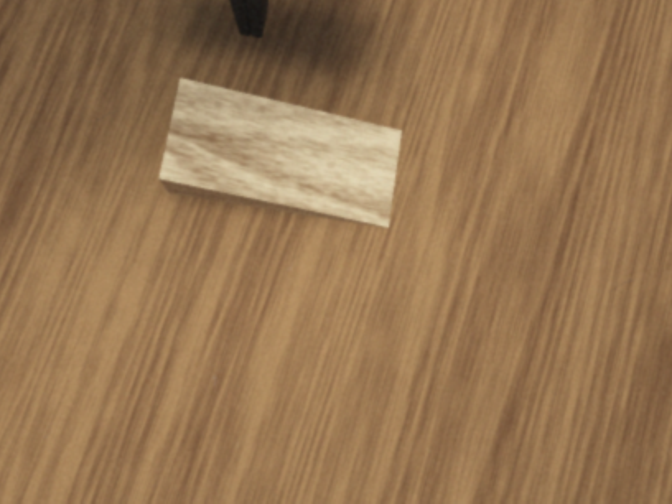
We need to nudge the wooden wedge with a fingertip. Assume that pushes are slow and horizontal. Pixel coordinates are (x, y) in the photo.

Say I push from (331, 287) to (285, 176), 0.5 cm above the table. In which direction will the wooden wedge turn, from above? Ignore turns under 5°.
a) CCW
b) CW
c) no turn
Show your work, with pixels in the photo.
In the photo, it goes mostly up.
The center of mass is at (255, 152).
The push's line passes right of the center of mass.
Pushing up, right of the center of mass, turns it counterclockwise.
Answer: a
